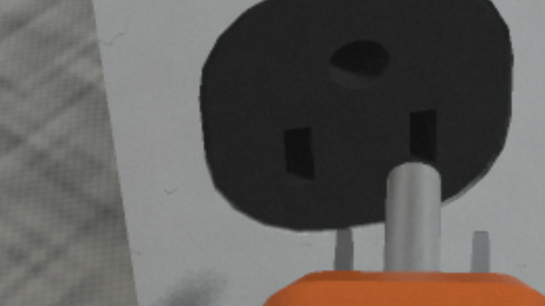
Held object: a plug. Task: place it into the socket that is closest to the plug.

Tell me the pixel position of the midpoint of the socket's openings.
(360, 109)
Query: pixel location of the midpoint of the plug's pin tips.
(413, 214)
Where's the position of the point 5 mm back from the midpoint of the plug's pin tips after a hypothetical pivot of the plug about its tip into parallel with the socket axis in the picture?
(423, 257)
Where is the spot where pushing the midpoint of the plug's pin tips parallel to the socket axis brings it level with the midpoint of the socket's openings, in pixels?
(390, 116)
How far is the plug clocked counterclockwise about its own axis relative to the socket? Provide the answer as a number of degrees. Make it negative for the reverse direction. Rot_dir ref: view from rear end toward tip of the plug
0
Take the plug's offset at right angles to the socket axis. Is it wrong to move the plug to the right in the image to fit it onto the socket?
Yes
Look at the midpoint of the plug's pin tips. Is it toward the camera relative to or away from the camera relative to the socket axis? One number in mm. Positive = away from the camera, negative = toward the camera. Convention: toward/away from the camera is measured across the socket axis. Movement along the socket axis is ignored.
1.8
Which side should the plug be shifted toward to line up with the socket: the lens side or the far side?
the lens side
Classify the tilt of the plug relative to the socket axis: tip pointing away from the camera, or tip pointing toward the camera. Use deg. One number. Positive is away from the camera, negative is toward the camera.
-6
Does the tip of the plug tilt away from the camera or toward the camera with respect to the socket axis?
Toward
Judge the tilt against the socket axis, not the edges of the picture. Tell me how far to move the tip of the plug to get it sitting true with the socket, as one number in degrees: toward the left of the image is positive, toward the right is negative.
12°
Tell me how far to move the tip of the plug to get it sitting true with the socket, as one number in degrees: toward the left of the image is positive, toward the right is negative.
12°
